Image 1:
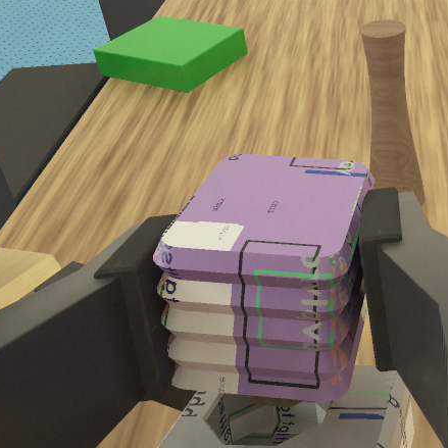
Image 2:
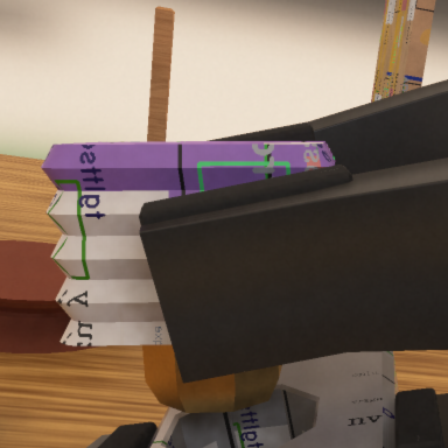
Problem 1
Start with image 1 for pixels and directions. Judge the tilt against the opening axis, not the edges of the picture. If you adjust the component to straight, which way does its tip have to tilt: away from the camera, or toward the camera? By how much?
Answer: Toward the camera, 10 degrees
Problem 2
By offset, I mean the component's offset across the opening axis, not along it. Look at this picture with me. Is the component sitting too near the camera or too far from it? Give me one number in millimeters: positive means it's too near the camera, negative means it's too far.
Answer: -3 mm
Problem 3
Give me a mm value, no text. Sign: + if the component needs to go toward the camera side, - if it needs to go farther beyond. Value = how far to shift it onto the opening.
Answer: 3
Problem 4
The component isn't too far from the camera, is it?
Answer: Yes, it is.
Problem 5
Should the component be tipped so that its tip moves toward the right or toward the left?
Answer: Its tip should move toward the right.
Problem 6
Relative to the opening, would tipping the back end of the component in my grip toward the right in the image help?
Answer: No
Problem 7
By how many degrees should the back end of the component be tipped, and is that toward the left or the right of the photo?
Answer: 5°, toward the left.
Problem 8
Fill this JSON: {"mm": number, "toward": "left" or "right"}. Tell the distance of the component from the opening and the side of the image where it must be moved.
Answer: {"mm": 3, "toward": "left"}
